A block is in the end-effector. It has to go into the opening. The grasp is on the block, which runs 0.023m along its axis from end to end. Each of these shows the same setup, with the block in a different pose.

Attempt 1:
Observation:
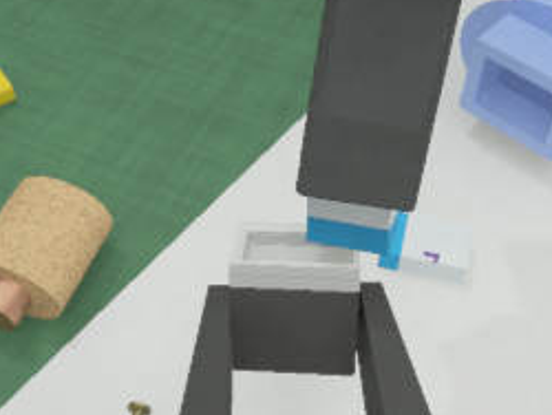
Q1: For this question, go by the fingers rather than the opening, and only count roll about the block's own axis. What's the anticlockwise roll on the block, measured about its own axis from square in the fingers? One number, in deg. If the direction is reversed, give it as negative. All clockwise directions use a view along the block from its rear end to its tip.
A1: -15
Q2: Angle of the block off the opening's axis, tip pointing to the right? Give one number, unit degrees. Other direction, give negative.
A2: 0
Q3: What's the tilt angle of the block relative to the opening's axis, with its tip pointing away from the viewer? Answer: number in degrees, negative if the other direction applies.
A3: 5

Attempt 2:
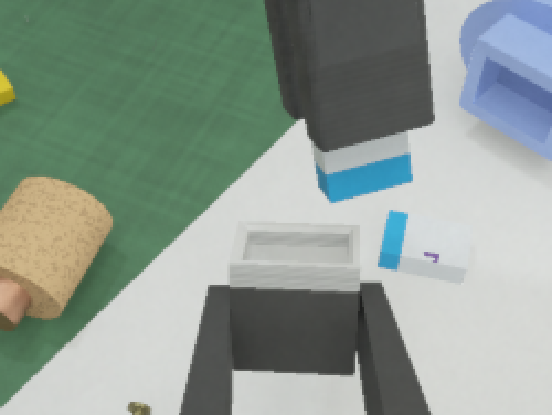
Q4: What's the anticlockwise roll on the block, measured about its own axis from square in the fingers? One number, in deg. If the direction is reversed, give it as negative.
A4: 0
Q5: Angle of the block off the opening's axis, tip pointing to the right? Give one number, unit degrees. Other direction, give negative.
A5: 10
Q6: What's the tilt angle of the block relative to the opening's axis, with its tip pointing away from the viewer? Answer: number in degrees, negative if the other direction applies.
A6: 0

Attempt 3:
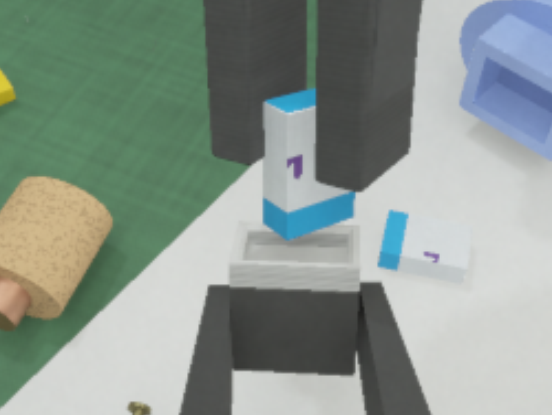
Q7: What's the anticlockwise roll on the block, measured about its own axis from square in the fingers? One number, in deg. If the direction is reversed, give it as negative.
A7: -23
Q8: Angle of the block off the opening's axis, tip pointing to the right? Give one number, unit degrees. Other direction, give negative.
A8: 0
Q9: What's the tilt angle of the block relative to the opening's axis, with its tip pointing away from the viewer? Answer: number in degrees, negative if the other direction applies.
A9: 0

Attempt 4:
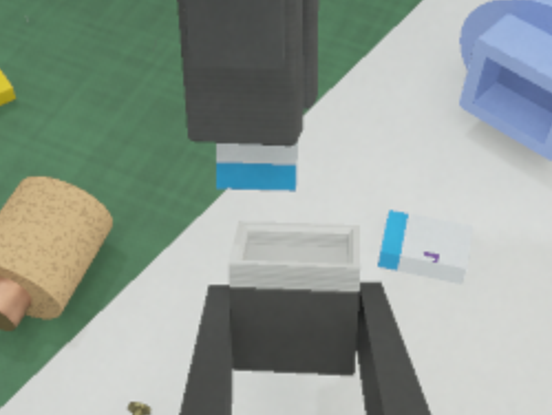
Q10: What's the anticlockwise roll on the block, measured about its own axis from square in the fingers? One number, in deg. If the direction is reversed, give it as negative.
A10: 8
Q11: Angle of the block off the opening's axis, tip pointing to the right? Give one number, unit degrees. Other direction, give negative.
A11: -2
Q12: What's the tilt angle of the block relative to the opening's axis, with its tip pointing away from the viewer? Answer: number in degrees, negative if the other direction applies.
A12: 1

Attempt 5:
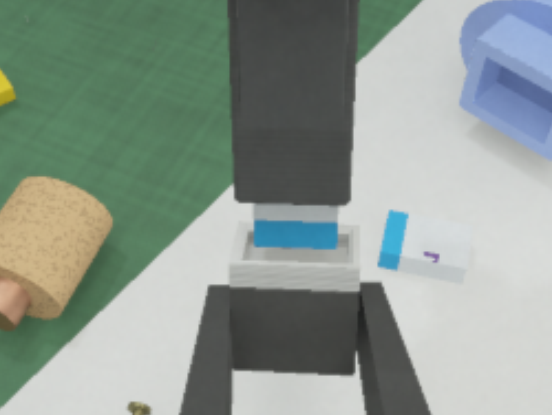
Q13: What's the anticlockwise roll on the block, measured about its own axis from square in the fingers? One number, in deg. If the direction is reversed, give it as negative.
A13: 0
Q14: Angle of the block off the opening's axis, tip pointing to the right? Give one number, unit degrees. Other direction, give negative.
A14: 0
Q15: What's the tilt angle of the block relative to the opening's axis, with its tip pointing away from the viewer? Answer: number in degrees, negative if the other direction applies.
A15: 0
